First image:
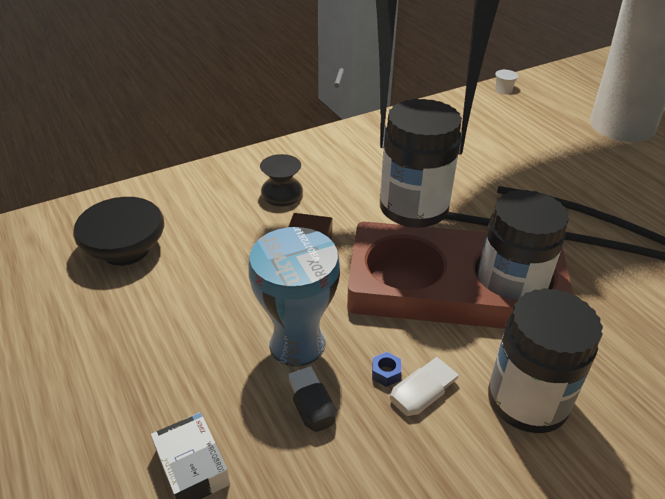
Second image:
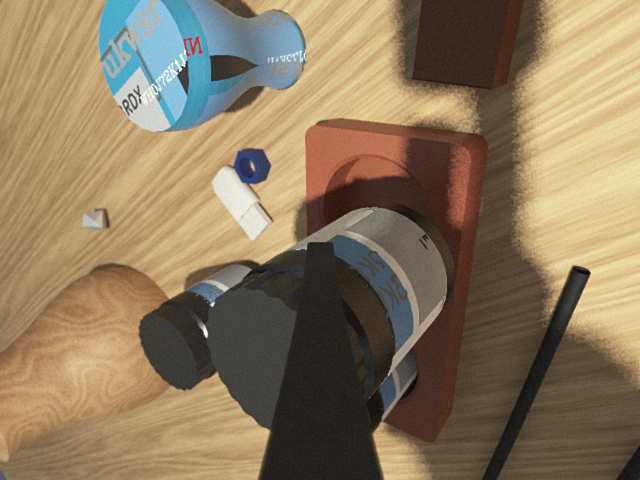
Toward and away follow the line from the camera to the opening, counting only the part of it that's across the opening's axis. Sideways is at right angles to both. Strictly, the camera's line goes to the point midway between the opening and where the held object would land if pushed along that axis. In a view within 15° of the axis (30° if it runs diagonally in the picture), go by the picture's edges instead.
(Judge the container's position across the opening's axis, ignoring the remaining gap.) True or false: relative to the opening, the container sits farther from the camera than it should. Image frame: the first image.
True
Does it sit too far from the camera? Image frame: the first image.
Yes.
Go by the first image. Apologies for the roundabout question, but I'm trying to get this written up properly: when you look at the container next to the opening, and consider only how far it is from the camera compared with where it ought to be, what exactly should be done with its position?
Move it closer to the camera
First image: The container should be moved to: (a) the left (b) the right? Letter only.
a
